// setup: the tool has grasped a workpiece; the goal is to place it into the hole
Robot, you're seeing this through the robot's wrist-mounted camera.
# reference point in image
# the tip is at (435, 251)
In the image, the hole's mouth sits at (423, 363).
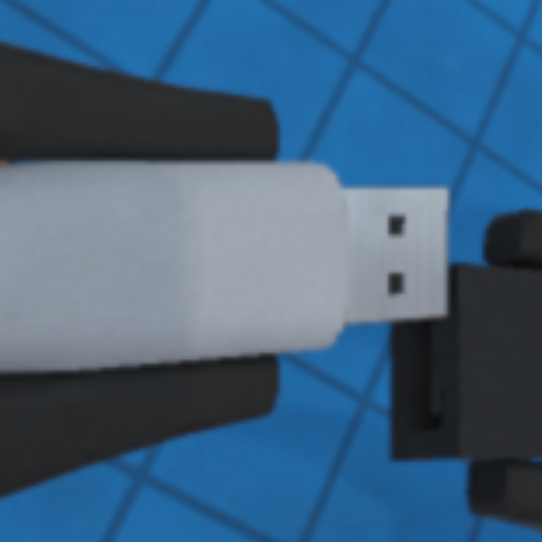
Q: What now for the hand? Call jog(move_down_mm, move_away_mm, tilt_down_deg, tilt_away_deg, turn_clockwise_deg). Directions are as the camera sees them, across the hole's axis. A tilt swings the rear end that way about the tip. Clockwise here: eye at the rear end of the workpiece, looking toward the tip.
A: jog(10.6, 2.5, -7, -5, -11)

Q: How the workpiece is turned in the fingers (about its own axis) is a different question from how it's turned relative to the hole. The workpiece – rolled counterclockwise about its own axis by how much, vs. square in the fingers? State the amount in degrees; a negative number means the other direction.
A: 0
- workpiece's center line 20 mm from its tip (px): (236, 258)
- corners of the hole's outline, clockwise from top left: (406, 299), (440, 293), (441, 429), (407, 432)
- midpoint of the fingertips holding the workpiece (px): (263, 256)
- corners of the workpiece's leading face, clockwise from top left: (422, 187), (449, 187), (448, 317), (422, 313)
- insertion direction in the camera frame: [0.73, 0.12, 0.67]
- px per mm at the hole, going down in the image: 10.5
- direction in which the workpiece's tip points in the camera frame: [0.79, -0.01, 0.61]
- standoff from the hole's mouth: 1.8 mm
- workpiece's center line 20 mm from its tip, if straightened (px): (247, 228)
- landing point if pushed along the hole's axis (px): (450, 253)
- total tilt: 9°
